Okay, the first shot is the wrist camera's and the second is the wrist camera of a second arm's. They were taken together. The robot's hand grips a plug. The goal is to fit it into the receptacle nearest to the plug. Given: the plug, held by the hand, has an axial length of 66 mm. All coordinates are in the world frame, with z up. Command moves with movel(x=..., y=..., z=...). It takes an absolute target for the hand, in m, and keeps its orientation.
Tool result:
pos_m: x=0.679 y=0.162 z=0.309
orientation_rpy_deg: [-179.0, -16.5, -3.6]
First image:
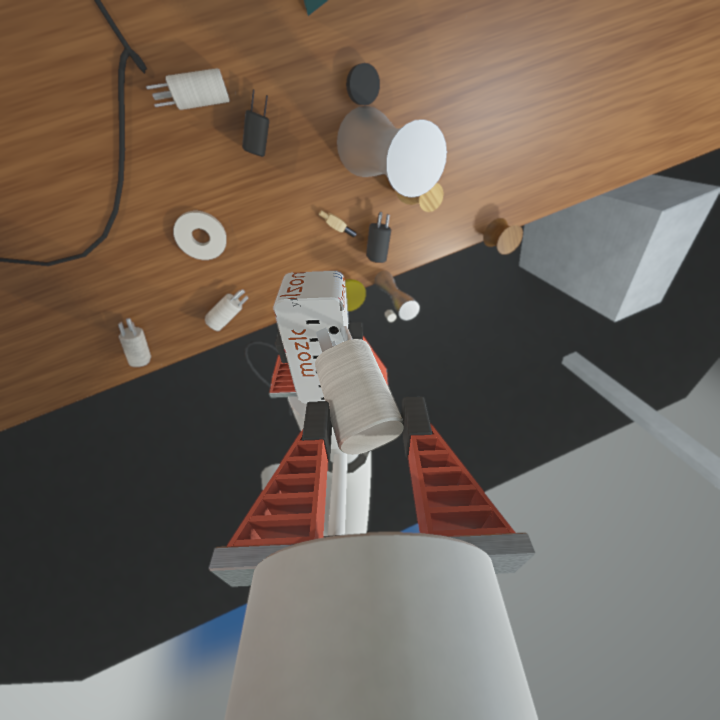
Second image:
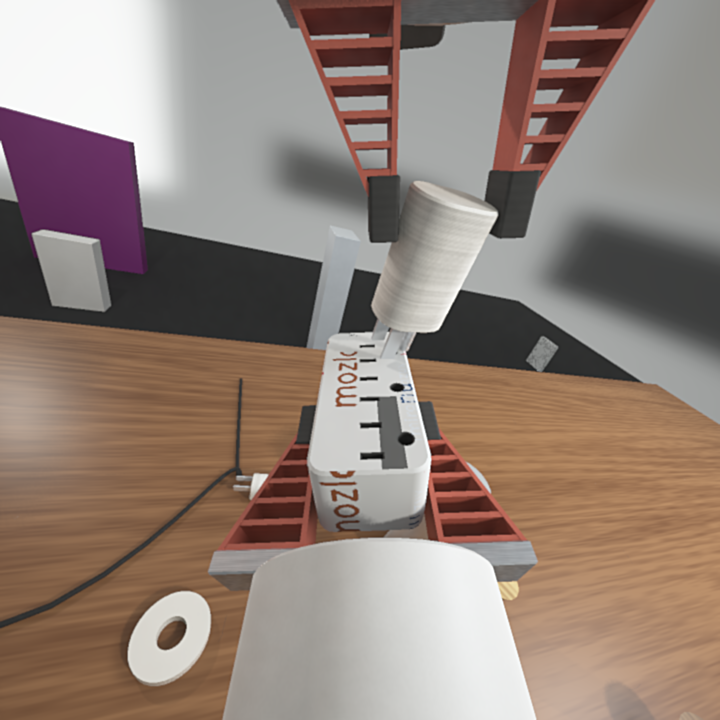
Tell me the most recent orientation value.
[-179.0, -16.5, -3.6]
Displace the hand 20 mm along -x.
movel(x=0.659, y=0.162, z=0.309)
